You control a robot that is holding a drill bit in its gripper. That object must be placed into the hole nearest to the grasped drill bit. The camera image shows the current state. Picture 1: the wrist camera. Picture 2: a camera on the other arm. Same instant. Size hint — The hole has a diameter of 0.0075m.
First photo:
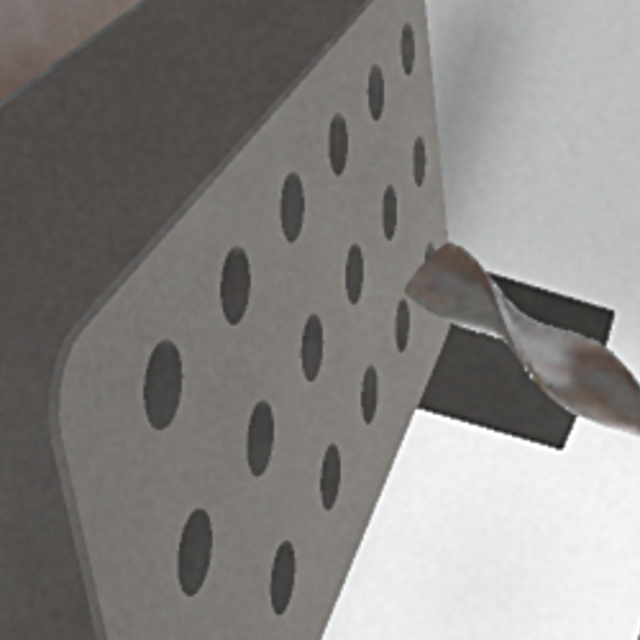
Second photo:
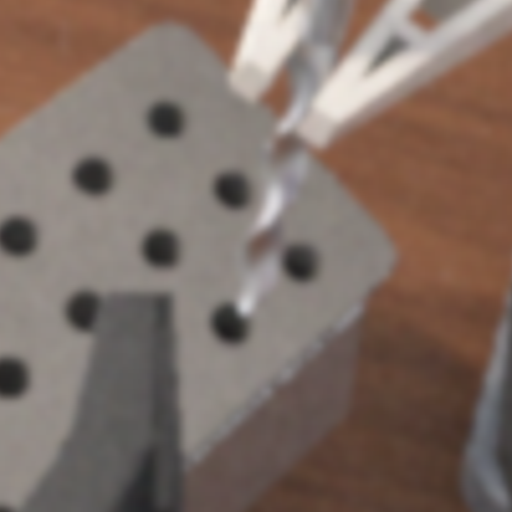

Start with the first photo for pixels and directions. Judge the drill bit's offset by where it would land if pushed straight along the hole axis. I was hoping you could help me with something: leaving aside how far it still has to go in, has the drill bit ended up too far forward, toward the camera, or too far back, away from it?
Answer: back

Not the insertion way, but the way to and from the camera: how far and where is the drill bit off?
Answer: 2.1 mm too far from the camera

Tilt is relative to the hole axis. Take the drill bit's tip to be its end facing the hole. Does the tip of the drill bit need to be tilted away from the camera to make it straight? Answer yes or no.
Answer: no

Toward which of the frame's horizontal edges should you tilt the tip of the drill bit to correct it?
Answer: Toward the bottom edge

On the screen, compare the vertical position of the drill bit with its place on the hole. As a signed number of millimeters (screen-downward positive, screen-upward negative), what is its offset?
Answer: -1.7 mm

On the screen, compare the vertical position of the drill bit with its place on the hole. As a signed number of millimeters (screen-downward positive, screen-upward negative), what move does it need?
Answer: +1.7 mm

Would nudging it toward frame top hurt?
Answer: Yes
